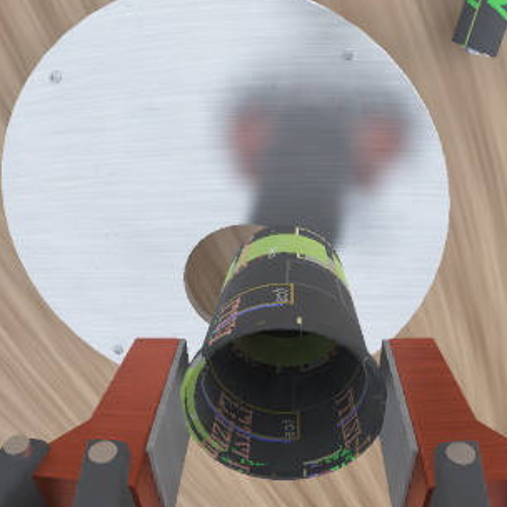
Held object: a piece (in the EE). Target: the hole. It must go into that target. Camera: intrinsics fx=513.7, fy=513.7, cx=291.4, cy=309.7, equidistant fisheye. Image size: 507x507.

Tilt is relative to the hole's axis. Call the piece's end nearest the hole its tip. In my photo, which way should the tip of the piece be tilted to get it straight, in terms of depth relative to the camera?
Toward the camera

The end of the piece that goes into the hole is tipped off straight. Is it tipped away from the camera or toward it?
away

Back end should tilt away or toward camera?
away

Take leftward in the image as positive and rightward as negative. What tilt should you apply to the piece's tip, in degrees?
-3°

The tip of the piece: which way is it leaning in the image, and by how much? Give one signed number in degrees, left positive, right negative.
3°

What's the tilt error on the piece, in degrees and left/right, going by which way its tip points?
3° left

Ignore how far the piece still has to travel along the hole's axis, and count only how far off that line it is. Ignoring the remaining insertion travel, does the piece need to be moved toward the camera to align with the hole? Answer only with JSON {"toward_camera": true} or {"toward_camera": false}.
{"toward_camera": false}

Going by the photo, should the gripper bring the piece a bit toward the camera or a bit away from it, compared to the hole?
A bit away from the camera, 14.9 mm.

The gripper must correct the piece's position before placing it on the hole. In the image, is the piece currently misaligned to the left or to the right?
To the right

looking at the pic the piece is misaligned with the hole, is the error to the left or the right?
to the right
